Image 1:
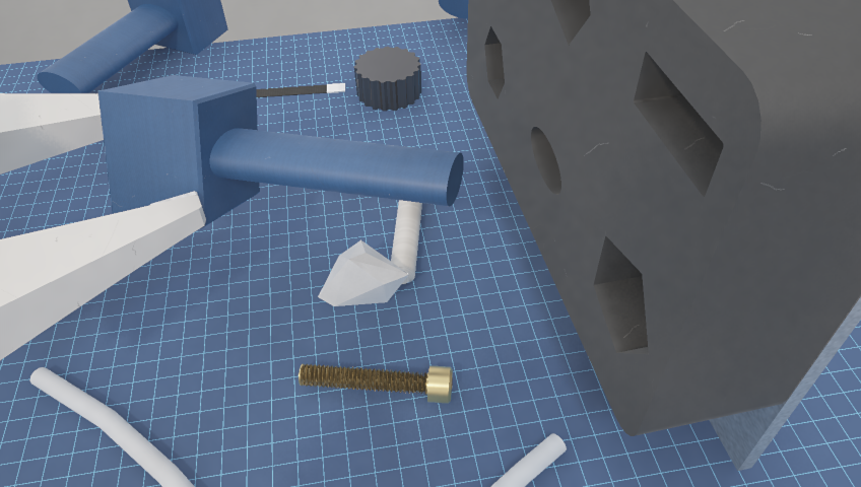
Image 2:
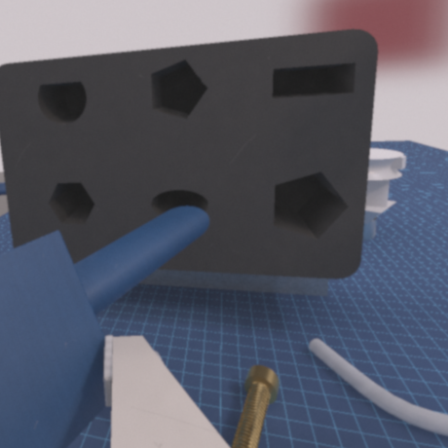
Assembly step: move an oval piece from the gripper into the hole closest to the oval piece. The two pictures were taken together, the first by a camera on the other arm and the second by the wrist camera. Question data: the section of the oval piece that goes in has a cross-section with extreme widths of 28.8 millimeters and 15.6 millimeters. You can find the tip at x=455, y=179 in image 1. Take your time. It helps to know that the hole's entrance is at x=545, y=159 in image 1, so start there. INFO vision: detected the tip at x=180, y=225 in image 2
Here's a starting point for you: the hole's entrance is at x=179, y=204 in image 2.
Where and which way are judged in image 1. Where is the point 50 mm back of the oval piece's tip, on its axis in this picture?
x=304, y=161
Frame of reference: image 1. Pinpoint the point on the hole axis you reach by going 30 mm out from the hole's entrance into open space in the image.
x=454, y=174
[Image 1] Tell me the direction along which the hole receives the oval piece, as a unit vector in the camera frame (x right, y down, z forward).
[0.98, -0.17, 0.13]
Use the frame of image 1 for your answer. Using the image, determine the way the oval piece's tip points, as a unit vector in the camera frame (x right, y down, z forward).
[0.97, 0.13, -0.19]
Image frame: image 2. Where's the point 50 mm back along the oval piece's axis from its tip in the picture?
x=106, y=273
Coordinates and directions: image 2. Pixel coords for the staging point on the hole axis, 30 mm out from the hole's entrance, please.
x=174, y=224
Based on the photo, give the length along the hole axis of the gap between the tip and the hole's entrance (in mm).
30 mm
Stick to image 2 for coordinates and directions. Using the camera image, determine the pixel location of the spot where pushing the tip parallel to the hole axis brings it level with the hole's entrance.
x=184, y=204
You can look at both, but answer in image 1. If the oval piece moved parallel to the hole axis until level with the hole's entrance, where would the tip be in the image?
x=548, y=164
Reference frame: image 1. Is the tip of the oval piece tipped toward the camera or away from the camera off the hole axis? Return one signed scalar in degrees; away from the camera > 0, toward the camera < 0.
-20
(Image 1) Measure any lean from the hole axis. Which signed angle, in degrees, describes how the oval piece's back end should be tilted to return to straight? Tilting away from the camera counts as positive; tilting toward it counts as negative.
-20°
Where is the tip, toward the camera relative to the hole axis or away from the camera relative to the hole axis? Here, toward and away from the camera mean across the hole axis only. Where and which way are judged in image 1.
toward
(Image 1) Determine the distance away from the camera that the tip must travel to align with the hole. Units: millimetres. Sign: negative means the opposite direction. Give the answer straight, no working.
+2
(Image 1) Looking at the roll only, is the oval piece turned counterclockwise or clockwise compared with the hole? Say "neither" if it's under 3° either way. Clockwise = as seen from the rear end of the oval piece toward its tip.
counterclockwise
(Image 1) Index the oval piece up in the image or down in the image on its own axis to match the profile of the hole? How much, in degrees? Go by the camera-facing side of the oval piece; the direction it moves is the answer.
down, 26°
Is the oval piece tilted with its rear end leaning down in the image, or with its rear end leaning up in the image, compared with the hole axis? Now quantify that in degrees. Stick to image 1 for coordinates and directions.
up, 15°
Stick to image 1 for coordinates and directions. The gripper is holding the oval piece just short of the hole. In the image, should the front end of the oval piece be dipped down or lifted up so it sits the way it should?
up
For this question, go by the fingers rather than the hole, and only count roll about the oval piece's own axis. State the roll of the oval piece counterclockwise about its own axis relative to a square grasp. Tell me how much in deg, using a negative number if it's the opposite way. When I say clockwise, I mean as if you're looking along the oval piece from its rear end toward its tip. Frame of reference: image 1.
+26
